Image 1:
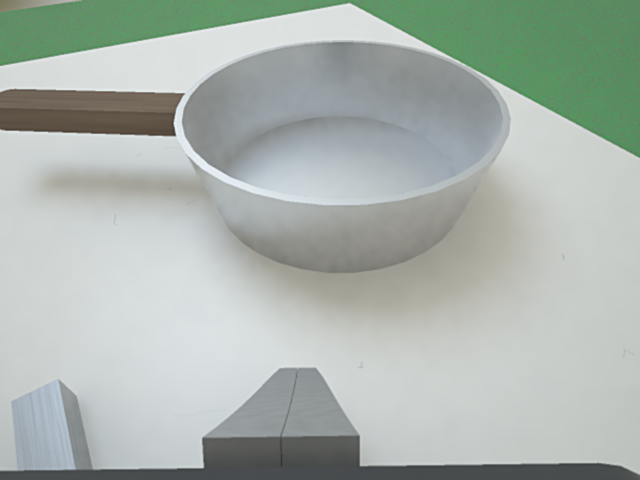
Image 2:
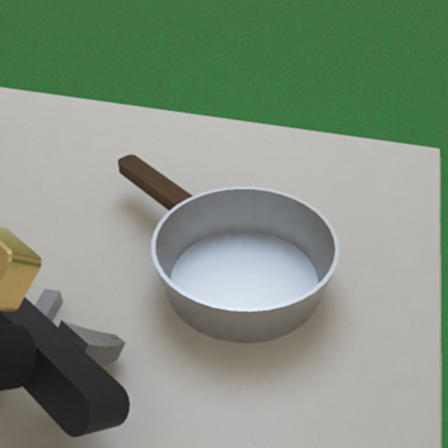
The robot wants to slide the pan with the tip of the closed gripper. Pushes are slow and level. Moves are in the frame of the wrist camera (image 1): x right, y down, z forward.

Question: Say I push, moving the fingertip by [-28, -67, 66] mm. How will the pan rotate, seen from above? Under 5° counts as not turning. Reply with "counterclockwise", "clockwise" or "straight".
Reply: clockwise

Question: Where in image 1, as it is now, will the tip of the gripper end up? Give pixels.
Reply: [250, 209]

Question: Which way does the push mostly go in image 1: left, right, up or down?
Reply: up

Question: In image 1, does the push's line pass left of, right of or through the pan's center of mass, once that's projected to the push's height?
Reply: Left of it

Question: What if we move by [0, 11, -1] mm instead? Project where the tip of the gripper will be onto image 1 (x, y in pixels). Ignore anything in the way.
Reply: [298, 422]

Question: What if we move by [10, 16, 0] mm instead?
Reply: [327, 433]
